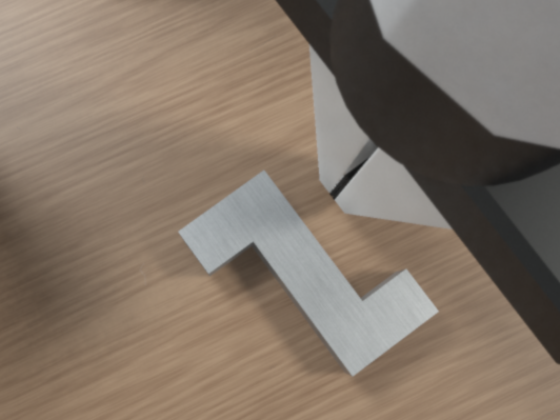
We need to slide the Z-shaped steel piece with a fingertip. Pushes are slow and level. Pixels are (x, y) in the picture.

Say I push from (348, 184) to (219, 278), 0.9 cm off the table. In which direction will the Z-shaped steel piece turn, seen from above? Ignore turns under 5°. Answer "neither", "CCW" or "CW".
CCW

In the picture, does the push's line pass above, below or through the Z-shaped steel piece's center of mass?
Above it

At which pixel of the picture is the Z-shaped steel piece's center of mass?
(305, 272)

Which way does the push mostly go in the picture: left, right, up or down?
left
